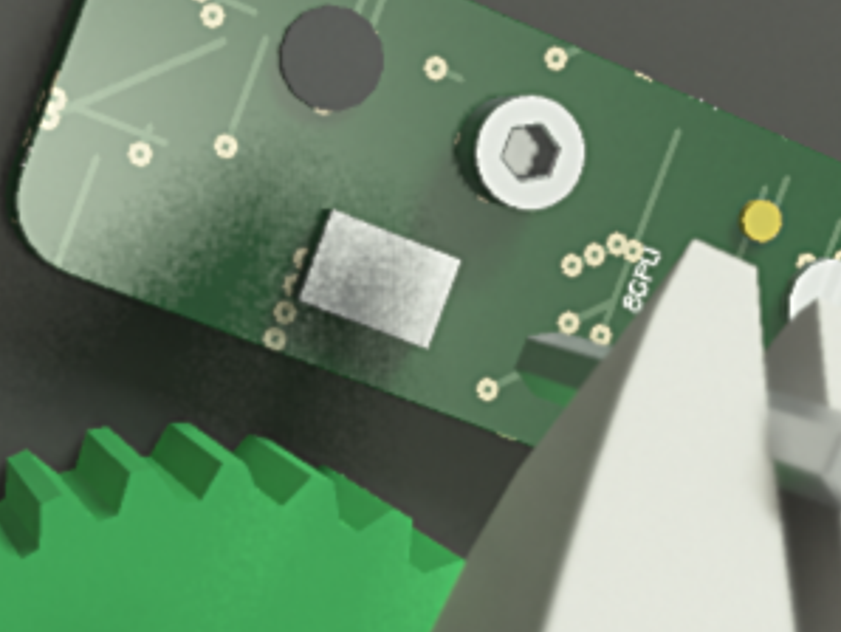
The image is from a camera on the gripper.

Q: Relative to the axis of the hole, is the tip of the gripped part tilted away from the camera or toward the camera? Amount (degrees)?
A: away, 1 deg

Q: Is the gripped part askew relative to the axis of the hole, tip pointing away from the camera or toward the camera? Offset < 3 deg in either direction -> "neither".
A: neither

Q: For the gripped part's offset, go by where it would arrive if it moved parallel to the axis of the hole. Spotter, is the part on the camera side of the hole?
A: Yes

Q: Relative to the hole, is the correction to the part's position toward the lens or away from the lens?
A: Away from the lens
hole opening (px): (531, 152)
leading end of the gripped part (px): (545, 363)
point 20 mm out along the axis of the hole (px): (620, 159)
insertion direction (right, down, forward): [-0.31, -0.16, 0.94]
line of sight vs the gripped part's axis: 17 deg
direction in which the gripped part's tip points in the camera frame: [-0.29, -0.15, 0.94]
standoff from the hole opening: 40.7 mm
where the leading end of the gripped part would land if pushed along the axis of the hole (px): (378, 308)
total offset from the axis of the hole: 15.8 mm
